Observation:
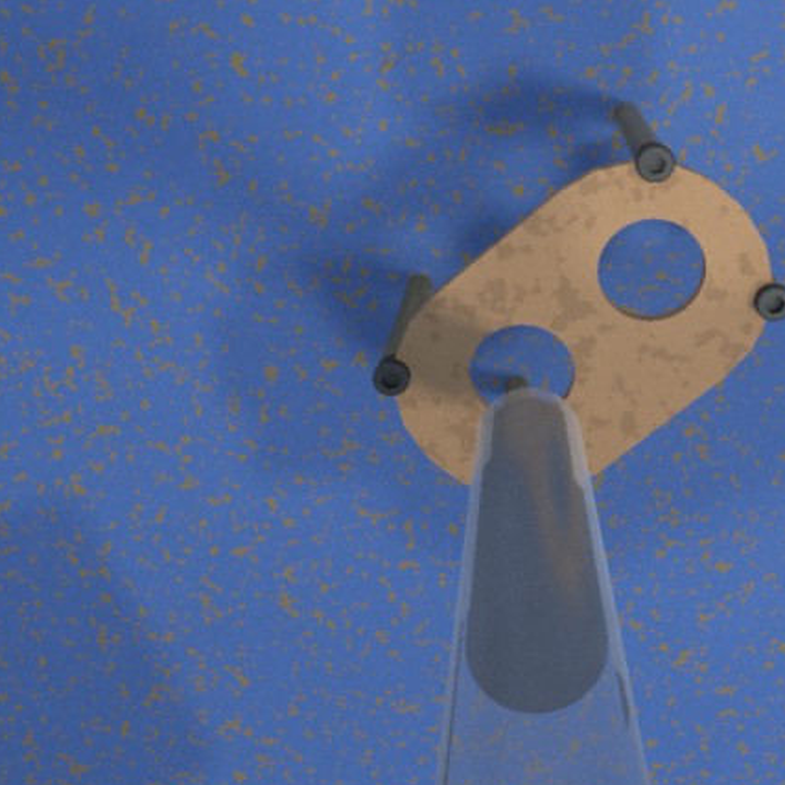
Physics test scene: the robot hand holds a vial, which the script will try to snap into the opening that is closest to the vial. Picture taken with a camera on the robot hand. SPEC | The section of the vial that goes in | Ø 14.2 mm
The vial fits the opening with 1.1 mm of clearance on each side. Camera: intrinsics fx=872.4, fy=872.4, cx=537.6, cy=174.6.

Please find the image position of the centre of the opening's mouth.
[522, 373]

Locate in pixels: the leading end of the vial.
[528, 435]

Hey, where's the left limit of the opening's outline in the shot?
[469, 373]

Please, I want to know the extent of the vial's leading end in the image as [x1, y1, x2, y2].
[482, 390, 575, 480]

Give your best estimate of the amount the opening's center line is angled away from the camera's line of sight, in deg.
27.3 deg

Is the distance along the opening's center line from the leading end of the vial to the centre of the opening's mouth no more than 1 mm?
no

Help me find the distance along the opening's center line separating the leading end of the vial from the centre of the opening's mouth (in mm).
17.1 mm

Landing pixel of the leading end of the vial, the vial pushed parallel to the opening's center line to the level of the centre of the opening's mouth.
[528, 376]

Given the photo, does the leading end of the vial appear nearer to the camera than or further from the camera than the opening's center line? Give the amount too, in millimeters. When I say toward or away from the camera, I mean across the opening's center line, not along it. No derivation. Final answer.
further, 0.5 mm

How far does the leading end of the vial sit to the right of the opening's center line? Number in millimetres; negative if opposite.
1.0

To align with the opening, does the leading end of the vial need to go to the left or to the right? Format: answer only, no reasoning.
left

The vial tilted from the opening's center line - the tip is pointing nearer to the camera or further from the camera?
further

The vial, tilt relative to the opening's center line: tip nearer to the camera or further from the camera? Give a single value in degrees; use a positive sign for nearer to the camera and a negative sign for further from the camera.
-9.6
